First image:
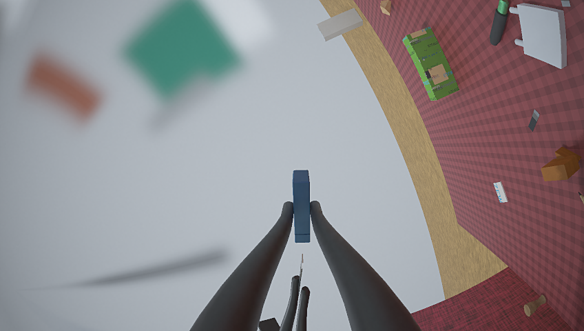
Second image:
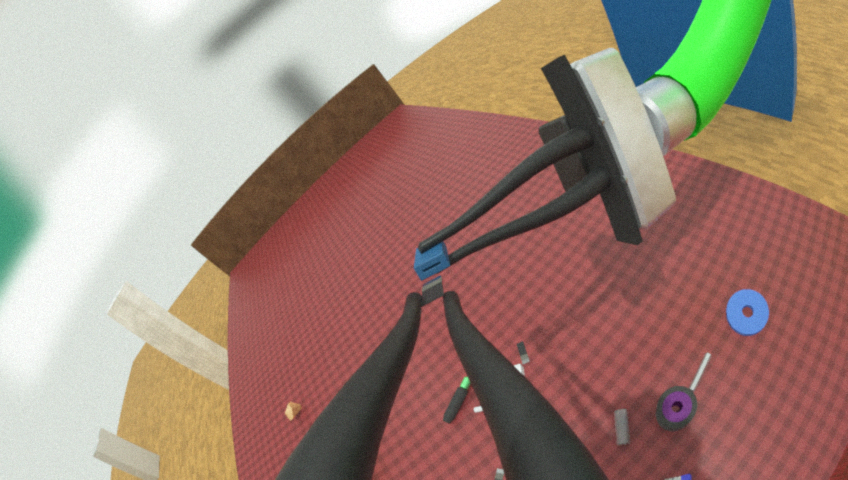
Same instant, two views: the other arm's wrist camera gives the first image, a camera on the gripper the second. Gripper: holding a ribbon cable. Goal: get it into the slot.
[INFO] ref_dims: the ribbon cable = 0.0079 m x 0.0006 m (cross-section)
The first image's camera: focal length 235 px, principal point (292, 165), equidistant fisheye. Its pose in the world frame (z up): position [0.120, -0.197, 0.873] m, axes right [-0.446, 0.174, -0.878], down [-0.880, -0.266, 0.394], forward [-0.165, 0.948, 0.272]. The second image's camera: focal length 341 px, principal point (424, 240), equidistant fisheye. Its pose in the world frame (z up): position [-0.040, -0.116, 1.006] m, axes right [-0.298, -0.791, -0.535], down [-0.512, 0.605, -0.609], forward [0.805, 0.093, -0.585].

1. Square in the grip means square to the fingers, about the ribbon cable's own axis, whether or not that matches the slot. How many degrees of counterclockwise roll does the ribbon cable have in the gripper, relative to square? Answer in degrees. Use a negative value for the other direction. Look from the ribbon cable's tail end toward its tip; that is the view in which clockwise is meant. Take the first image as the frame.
+27
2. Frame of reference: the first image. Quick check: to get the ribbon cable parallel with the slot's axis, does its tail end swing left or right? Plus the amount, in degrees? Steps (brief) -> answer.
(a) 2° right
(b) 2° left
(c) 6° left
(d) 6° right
Tip at (302, 258)
20 mm back along its center line: (299, 284)
If it were straight, that would be at (303, 283)
The difference has a component of 3.7 px left
At about 1.74 px/mm, that's 3.7 / 1.74 = 2.1 mm
Its tail end leans asin(2.1 / 20) = 6° that way, so its tip points right
Answer: d
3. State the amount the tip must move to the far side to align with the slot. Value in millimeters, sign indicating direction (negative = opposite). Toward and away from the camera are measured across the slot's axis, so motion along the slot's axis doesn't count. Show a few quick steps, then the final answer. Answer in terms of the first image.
The first image: tip at (302, 258), slot at (302, 234)
The second image: tip at (431, 280), slot at (431, 267)
Let g be the gap along the axis, d the offset away from the first image's camera, and s the offset to the right in the first image
s ≈ -0.2 mm
In the first image it looks 13.0 mm out along the axis: 0.81 g - 0.59 d = 13.0
In the second image it looks -0.2 mm across the axis (right is positive): -0.89 d + 0.45 s = -0.2
Solving: g = 16.1 mm, d = 0.1 mm
Answer: -0.1
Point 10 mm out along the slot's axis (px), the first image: (302, 249)
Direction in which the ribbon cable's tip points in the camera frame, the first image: [0.07, -0.96, -0.27]
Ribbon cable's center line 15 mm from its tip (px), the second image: (432, 291)
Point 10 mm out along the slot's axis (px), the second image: (432, 275)
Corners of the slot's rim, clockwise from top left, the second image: (422, 270), (439, 261), (441, 263), (424, 272)
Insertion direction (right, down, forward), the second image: [0.01, -0.24, 0.97]
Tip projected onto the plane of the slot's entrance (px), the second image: (431, 266)
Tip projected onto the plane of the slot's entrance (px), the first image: (302, 234)
